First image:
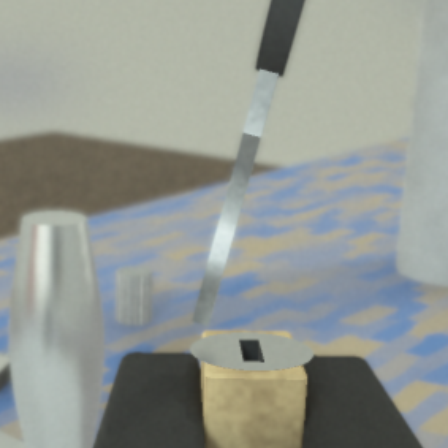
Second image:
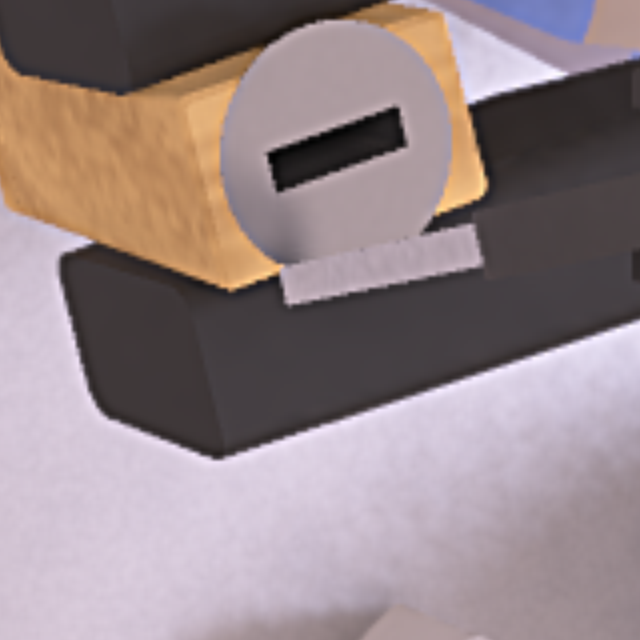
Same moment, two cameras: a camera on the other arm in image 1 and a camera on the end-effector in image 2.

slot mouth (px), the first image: (251, 350)
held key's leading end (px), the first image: (201, 320)
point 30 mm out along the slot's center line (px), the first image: (264, 68)
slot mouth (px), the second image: (337, 149)
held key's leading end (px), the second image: (322, 277)
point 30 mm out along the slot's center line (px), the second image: (627, 224)
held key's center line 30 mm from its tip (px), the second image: (620, 212)
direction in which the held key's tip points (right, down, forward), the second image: [-0.41, 0.24, 0.88]
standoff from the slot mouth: 2.3 mm
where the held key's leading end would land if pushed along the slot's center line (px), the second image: (302, 270)
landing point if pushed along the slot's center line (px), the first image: (200, 340)
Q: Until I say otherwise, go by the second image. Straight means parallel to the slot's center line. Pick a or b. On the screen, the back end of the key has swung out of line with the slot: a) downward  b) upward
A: b
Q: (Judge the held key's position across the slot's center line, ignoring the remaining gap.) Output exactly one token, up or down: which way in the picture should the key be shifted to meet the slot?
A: up
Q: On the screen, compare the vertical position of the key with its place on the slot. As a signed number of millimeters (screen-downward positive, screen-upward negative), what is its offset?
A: +6.6 mm
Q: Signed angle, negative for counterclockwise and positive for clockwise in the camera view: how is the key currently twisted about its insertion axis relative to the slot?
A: 7°
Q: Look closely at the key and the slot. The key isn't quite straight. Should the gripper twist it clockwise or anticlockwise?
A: anticlockwise
